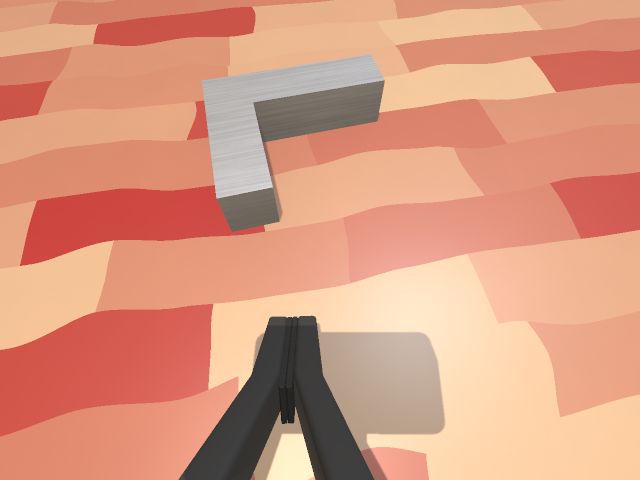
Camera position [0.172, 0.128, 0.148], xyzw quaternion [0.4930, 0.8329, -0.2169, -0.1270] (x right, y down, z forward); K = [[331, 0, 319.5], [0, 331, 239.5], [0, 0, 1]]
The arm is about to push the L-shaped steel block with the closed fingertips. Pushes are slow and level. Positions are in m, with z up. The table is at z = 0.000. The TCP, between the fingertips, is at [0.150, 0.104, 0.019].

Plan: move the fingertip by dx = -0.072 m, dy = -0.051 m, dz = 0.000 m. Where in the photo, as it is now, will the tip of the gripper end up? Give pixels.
[280, 160]

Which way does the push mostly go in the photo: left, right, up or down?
up

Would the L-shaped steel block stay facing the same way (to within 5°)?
Yes
